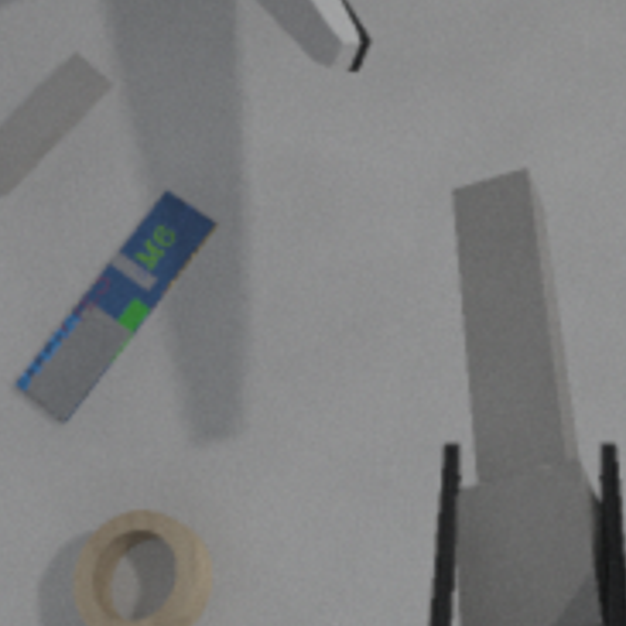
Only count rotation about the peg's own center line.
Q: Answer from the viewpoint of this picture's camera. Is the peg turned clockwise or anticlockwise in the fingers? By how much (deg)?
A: Anticlockwise, 17°
